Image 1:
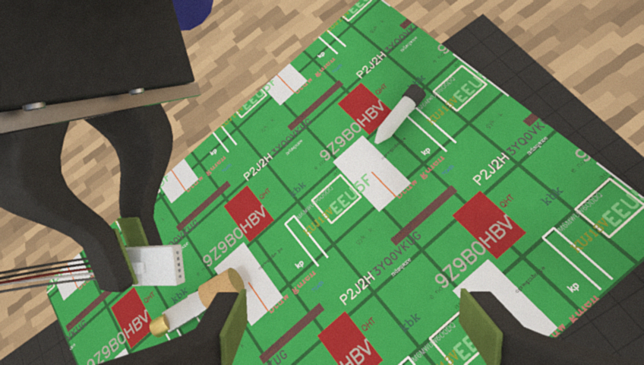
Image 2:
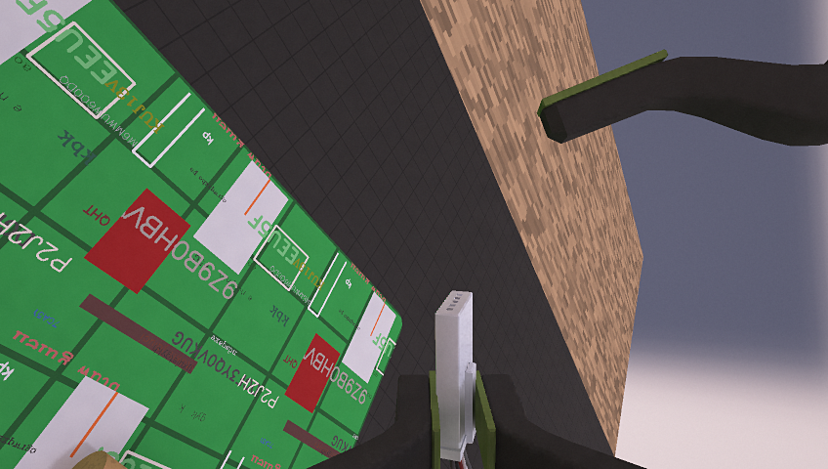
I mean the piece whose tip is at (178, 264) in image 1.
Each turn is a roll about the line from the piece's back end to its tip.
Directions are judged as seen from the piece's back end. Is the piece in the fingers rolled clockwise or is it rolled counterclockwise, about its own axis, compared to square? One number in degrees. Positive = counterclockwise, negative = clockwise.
17.3

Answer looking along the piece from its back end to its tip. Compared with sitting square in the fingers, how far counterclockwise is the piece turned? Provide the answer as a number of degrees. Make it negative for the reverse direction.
17.3
